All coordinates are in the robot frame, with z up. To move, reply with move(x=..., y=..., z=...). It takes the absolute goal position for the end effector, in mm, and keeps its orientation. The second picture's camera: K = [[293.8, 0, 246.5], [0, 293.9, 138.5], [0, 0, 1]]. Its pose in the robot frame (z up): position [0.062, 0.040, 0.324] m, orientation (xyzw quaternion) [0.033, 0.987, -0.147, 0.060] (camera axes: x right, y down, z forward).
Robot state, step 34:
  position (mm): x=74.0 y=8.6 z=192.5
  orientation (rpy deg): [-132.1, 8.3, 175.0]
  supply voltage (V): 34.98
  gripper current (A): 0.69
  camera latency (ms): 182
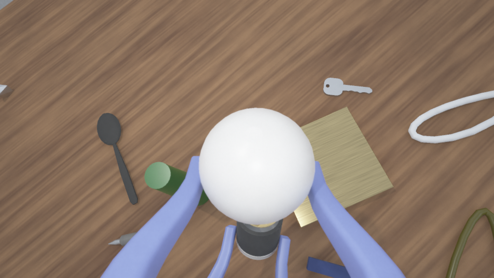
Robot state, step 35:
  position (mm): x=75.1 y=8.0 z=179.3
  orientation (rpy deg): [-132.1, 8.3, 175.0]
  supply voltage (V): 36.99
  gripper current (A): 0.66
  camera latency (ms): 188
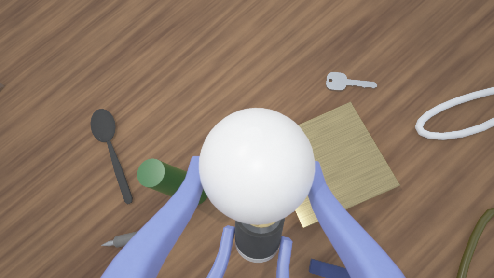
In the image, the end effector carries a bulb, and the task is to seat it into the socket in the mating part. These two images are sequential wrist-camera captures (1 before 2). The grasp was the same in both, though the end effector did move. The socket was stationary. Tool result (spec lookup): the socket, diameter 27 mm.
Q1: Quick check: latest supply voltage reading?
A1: 36.99 V

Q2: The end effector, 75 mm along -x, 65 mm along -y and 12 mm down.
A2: move(x=0.1, y=-57.0, z=167.3)
